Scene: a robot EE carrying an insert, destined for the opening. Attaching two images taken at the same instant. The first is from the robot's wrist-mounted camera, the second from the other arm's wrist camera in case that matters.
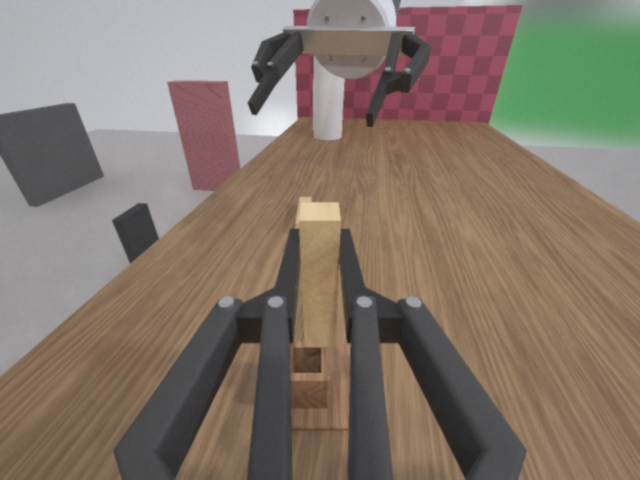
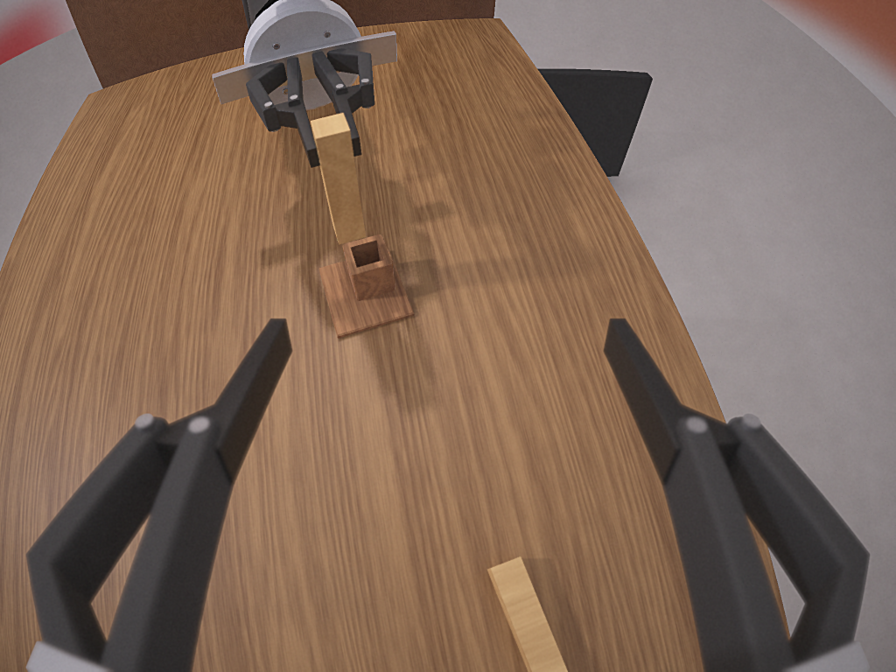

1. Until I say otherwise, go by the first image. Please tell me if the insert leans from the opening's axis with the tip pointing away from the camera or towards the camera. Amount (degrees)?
0°
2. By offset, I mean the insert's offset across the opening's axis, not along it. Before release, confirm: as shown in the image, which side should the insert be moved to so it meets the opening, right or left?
Left
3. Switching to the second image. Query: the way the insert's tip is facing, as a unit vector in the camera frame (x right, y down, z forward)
[-0.03, 0.50, 0.87]
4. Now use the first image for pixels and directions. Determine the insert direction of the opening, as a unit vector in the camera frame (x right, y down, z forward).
[0.00, 0.85, 0.53]
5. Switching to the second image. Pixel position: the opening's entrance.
(366, 253)
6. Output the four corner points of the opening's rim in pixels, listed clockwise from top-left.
(350, 247), (376, 240), (384, 260), (356, 267)
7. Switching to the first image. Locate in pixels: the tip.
(320, 334)
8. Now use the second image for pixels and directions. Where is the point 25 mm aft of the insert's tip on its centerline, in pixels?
(343, 201)
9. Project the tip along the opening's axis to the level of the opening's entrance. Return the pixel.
(354, 255)
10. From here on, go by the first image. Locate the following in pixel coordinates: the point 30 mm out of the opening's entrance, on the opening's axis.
(305, 325)
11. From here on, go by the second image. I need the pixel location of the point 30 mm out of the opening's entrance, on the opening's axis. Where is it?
(361, 221)
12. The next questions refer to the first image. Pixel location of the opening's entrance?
(306, 359)
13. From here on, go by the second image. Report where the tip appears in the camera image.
(349, 231)
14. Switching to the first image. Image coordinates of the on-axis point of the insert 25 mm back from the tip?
(320, 302)
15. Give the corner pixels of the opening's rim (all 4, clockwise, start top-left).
(293, 347), (321, 347), (321, 372), (290, 372)
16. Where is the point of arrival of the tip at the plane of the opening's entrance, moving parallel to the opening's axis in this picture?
(320, 360)
